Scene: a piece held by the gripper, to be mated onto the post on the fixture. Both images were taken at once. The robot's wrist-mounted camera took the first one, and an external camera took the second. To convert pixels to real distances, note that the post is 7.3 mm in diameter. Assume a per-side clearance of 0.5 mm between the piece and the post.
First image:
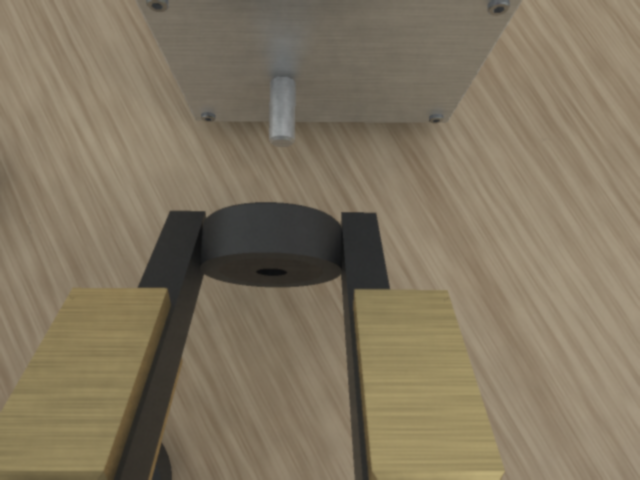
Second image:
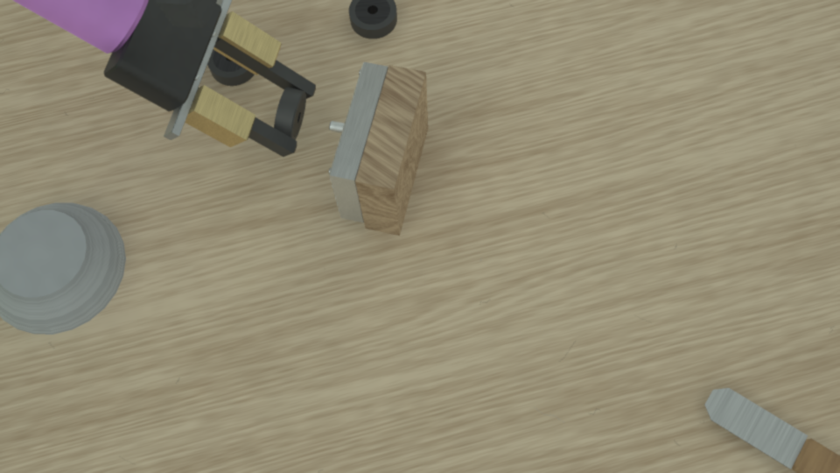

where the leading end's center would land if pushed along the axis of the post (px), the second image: [331, 123]
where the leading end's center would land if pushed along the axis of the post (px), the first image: [274, 144]
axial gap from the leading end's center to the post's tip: 23.8 mm
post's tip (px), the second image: [330, 125]
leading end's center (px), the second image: [299, 117]
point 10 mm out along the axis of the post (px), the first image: [281, 177]
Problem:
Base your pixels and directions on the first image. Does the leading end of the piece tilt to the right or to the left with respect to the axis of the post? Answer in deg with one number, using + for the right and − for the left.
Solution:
1
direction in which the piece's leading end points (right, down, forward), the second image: [0.97, 0.25, -0.01]
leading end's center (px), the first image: [273, 226]
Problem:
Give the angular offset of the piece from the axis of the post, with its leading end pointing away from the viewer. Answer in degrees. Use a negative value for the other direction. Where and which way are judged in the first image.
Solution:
6
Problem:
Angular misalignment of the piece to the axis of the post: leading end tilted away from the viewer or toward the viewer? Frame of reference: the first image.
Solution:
away
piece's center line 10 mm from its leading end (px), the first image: [272, 261]
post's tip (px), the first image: [281, 143]
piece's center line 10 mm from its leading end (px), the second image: [285, 113]
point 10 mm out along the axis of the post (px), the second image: [316, 122]
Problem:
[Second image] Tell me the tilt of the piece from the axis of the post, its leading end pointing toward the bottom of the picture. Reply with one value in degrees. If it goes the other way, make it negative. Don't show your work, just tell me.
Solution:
3
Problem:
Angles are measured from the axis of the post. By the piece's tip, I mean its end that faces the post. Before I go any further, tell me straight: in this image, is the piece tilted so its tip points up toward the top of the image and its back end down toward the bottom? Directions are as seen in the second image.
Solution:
No
